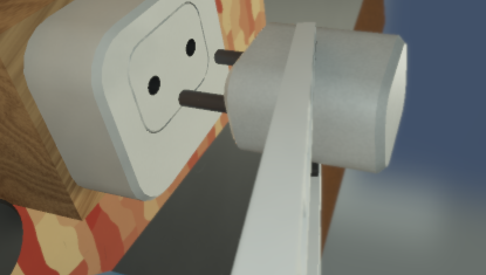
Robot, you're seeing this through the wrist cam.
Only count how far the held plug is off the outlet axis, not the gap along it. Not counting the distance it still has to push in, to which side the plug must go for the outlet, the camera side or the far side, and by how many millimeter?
To the far side, 3.2 mm.
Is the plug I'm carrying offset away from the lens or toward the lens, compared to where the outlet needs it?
It's offset toward the lens.
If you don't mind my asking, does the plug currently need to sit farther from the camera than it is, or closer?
farther
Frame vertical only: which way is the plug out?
Toward the bottom
